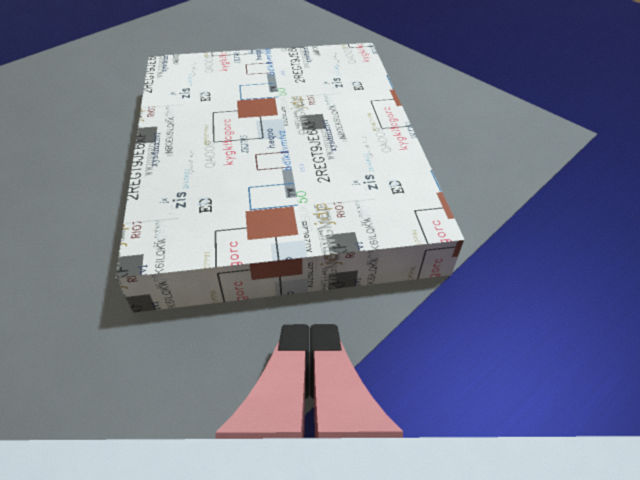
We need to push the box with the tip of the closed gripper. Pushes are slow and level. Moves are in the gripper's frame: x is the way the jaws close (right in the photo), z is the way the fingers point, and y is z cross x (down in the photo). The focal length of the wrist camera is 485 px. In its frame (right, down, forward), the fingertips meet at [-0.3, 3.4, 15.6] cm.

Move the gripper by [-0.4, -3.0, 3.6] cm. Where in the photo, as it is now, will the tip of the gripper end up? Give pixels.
[299, 238]

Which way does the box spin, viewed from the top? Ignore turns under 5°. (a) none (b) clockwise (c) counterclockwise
a

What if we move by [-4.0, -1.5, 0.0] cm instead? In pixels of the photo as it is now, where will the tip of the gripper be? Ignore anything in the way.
[183, 301]
